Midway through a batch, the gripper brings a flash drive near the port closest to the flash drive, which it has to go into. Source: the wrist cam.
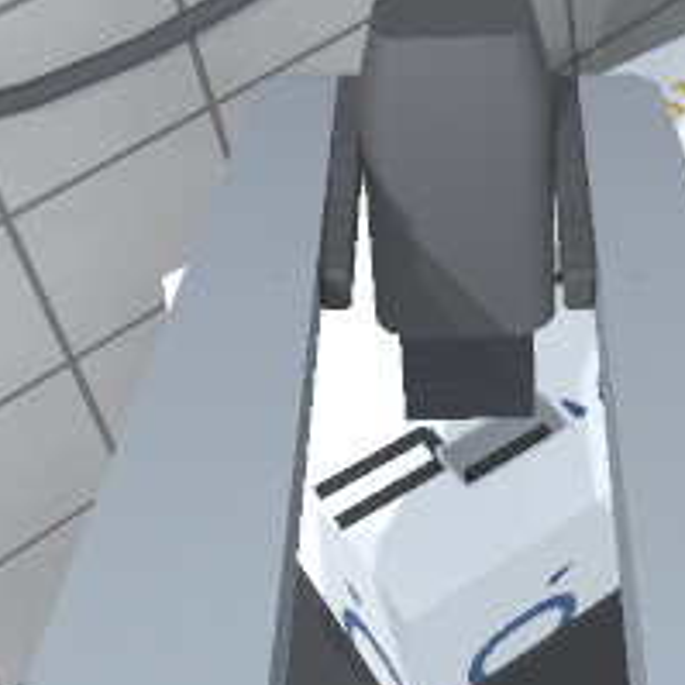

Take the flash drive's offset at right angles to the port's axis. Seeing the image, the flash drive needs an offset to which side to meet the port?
The right
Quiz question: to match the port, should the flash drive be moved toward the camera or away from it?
Away from it
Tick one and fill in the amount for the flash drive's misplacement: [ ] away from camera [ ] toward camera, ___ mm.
Toward camera, 3.1 mm
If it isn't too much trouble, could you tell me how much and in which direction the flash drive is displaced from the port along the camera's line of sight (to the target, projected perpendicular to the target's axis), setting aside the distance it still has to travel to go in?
3.1 mm toward the camera
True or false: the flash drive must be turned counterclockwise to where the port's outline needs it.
True
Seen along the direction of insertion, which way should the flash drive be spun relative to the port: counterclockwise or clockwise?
It should be spun counterclockwise.
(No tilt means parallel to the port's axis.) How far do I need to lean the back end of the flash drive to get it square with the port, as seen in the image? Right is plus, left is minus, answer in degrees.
3°
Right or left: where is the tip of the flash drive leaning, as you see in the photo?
right
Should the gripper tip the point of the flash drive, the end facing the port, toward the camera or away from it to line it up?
Away from it
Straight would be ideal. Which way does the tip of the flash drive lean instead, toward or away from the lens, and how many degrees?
Toward the lens, 8°
